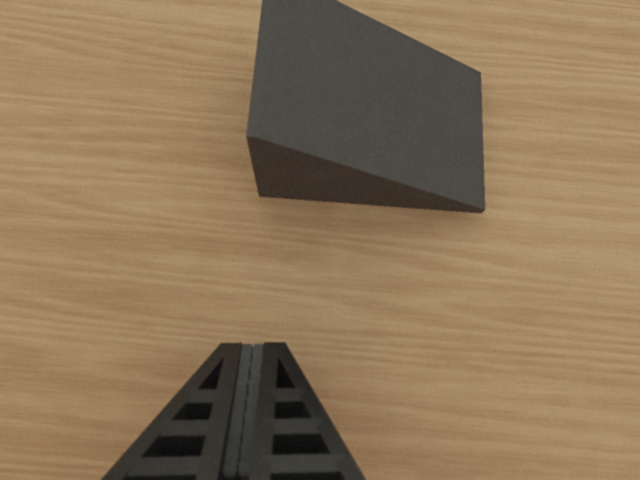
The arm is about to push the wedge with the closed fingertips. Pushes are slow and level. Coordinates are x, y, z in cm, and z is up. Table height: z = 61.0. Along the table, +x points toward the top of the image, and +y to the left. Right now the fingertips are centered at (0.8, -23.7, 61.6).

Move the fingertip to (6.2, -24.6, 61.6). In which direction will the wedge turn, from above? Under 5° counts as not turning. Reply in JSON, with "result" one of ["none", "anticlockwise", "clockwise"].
{"result": "clockwise"}

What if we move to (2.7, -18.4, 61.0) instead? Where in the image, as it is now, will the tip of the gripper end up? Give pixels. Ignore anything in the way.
(40, 290)
